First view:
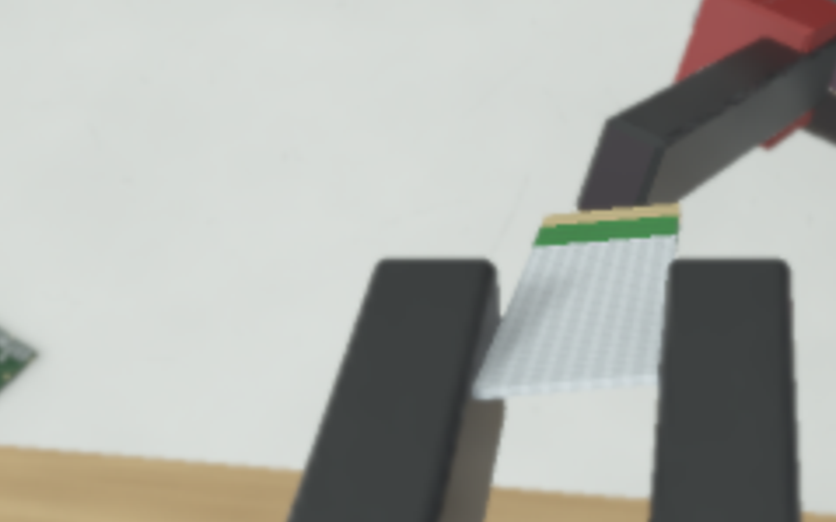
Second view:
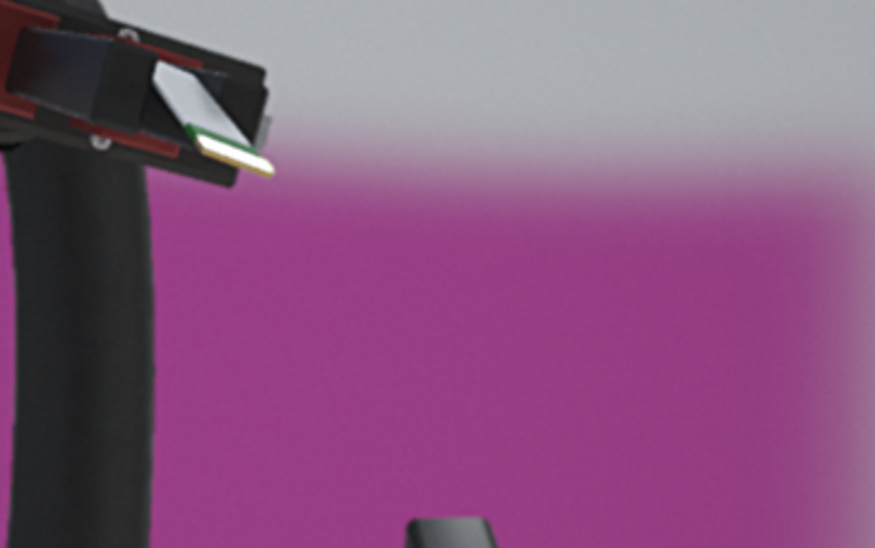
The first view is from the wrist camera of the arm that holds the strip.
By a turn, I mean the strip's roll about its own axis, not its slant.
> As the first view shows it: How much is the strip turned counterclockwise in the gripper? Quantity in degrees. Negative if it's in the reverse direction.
5
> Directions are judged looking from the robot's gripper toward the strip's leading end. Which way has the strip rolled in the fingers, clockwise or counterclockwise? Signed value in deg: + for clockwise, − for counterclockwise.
-5
